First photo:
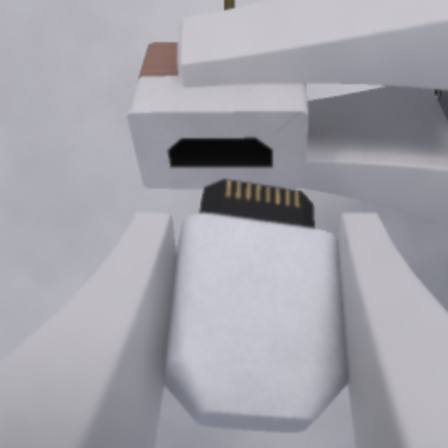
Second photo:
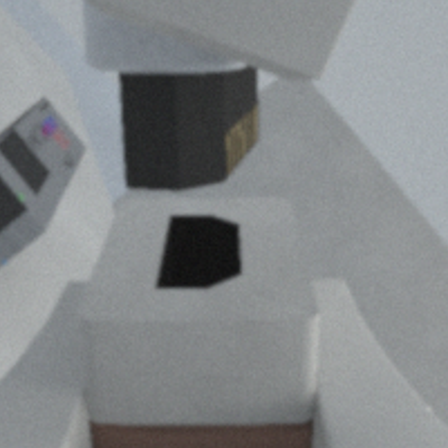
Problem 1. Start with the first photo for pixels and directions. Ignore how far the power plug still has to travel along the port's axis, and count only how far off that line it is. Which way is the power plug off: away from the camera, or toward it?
toward
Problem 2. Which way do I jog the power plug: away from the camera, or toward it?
away
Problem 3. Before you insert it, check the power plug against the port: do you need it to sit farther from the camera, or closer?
Farther
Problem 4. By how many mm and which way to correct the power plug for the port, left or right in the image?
7.7 mm left
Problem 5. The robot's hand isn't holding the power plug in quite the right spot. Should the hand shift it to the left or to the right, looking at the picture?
It should shift it to the left.
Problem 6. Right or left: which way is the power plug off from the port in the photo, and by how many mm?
Right, 7.7 mm
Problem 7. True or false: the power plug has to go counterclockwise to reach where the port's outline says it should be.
True.
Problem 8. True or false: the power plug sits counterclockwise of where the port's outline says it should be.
False.
